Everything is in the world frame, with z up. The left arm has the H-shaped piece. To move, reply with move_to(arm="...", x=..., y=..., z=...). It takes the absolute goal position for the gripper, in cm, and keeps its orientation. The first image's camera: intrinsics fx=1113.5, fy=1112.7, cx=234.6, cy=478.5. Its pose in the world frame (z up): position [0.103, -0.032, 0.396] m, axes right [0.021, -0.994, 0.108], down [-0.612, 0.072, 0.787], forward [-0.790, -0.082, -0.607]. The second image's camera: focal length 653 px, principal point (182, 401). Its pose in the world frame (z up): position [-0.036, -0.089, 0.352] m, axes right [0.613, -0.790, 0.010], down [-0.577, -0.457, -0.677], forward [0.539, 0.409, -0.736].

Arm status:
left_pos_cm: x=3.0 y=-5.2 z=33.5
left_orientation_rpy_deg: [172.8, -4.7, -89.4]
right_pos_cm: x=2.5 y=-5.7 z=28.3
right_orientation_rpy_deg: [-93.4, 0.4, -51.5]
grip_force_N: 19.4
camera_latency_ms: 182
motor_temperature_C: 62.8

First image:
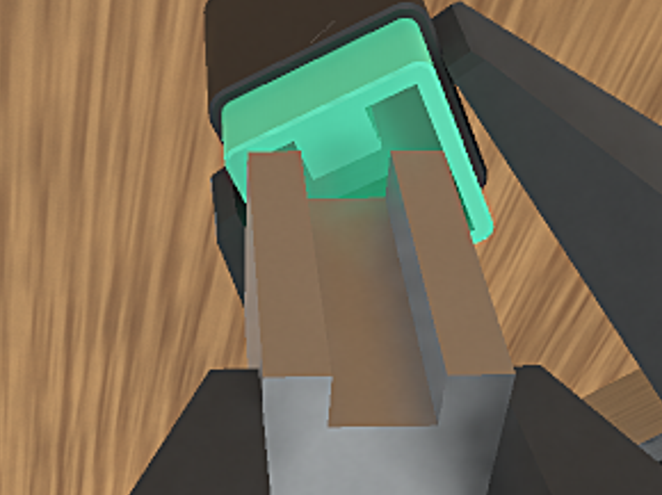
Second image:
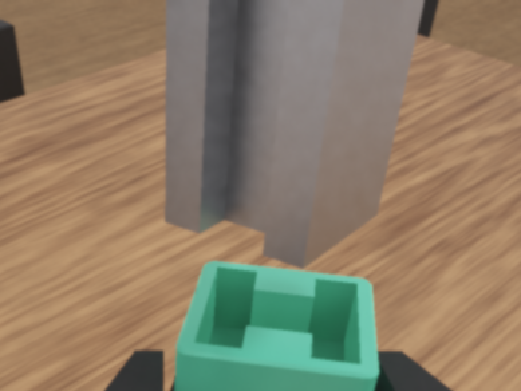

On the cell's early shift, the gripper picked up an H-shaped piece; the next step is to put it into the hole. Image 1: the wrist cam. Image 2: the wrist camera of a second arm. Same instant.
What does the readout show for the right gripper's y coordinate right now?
-5.7

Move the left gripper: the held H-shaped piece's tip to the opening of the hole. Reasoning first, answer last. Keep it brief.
Now at x=3.0 y=-5.2 z=33.5
Move by x=-0.3 y=-0.5 z=-1.0
x: 3.0 - 0.3 = 2.7
y: -5.2 - 0.5 = -5.7
z: 33.5 - 1.0 = 32.5
Answer: move_to(arm="left", x=2.7, y=-5.7, z=32.5)

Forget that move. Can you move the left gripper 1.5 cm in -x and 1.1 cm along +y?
move_to(arm="left", x=1.5, y=-4.1, z=33.5)
